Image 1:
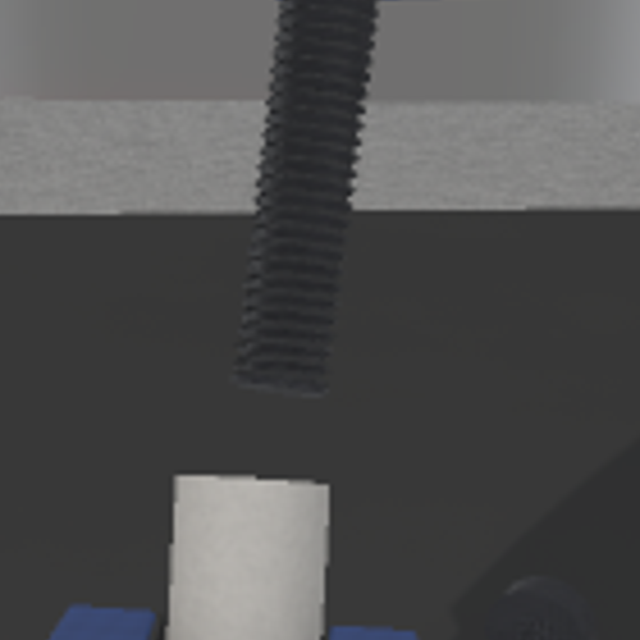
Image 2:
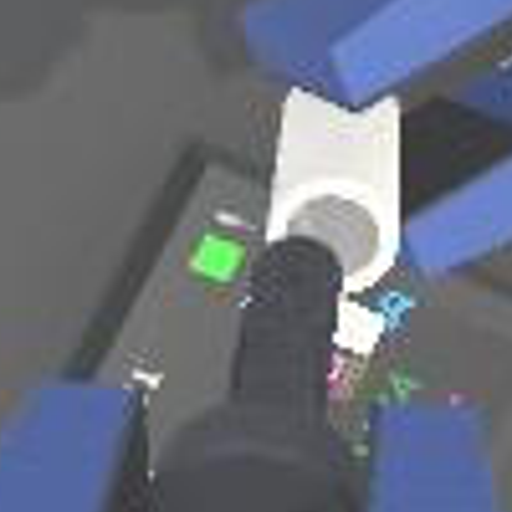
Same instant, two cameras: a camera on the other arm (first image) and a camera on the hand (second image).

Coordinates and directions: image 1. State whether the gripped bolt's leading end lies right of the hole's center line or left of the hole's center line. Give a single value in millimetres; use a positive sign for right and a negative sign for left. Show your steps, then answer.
Tip at (279, 390), hole at (253, 481)
Gap along the axis ≈ 7.4 mm
Pushed straight in, it lands at (274, 483)
Its miss has a component of 20.4 px right
Scale that way ≈ 12.87 px/mm
Offset = 20.4 / 12.87 = 1.6 mm
Answer: 1.6

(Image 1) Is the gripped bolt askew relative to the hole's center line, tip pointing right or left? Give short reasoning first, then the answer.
Tip at (279, 390)
30 mm back along its center line: (329, 10)
If it were straight, that would be at (301, 6)
The difference has a component of 27.9 px right
At about 12.85 px/mm, that's 27.9 / 12.85 = 2.2 mm
Its back end leans asin(2.2 / 30) = 4° that way, so its tip points left
Answer: left

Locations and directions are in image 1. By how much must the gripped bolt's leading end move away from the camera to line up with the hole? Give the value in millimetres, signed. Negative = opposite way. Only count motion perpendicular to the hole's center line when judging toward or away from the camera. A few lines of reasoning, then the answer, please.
Image 1: tip at (279, 390), hole at (253, 481)
Image 2: tip at (299, 273), hole at (332, 238)
Let g be the gap along the axis, d the offset away from image 1's camera, and s the offset to the right in image 1
s ≈ 1.6 mm
In image 1 it looks 7.3 mm out along the axis: 1.0 g - 0.03 d = 7.3
In image 2 it looks -2.7 mm across the axis (right is positive): -0.87 d - 0.49 s = -2.7
Solving: g = 7.4 mm, d = 2.2 mm
Answer: -2.2
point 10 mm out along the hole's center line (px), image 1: (261, 351)
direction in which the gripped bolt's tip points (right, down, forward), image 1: [-0.13, 0.99, 0.03]
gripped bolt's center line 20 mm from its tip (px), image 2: (278, 387)
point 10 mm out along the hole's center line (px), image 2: (328, 294)
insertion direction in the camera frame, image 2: [-0.06, -0.52, 0.85]
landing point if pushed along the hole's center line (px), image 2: (303, 232)

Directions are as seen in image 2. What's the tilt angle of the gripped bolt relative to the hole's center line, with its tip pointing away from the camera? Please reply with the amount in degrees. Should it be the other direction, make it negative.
4

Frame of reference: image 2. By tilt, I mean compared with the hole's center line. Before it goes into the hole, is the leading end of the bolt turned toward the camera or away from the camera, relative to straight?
away

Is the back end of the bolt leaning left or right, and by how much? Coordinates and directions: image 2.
Left, 2°
